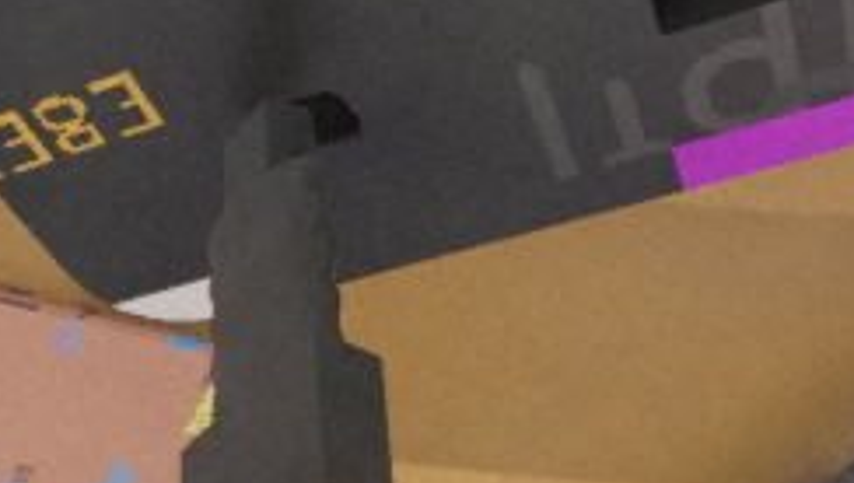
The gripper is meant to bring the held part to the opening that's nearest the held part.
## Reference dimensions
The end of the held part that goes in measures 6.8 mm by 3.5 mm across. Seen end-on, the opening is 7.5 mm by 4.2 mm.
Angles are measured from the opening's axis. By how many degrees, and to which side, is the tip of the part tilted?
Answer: 3° to the left
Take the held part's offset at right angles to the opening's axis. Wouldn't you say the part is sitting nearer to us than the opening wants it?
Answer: Yes
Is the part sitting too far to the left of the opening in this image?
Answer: Yes
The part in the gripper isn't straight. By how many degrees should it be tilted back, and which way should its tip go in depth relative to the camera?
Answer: 2°, tip toward the camera
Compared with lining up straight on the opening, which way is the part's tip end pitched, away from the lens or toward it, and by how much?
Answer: Away from the lens, 2°
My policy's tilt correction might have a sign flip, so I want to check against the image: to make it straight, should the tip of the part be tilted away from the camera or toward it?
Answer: The tip should be tilted toward the camera.
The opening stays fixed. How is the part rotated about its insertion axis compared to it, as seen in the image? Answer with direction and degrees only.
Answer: counterclockwise 31 degrees
